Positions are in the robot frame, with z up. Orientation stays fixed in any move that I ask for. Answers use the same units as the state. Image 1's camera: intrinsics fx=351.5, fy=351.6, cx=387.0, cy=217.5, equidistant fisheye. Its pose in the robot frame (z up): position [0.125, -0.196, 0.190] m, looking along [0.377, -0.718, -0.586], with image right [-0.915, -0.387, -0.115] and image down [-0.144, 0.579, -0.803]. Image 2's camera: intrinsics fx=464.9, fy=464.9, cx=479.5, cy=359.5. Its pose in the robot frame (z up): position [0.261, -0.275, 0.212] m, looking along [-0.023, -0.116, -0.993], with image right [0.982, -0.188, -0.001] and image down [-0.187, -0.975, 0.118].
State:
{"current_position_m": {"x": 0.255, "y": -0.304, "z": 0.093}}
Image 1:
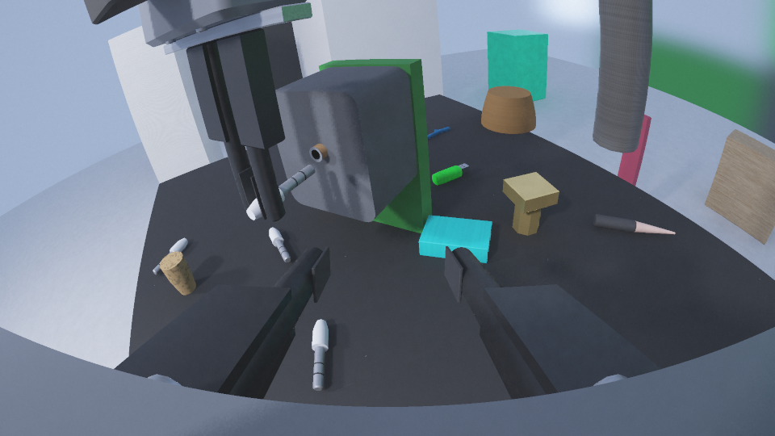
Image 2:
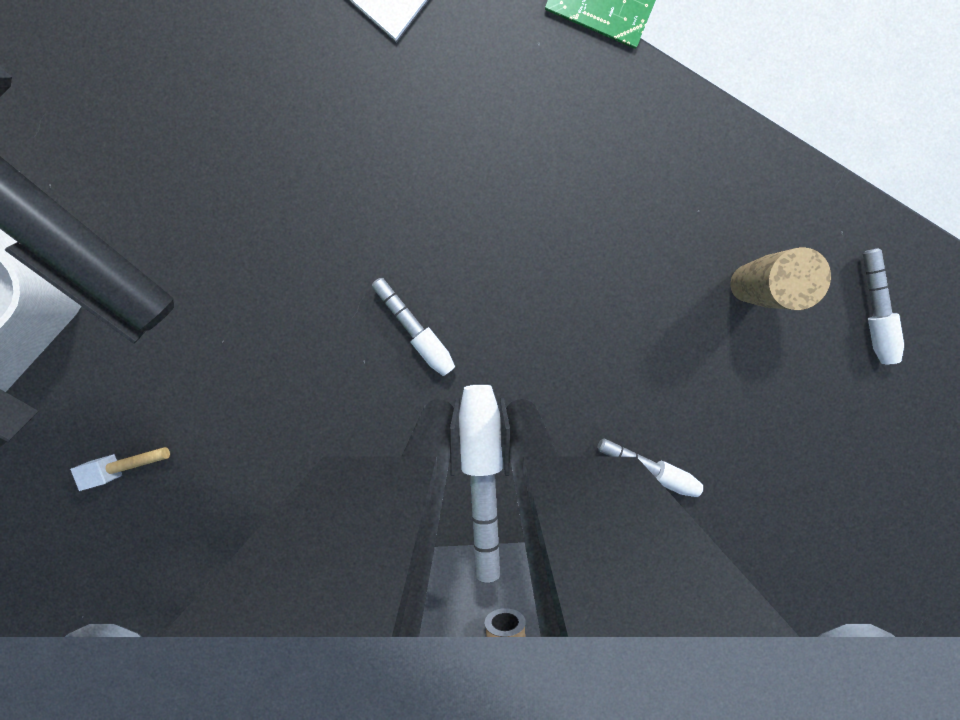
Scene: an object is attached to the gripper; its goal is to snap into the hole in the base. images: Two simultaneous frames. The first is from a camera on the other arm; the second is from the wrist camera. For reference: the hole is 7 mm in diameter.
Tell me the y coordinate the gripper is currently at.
-0.304 m
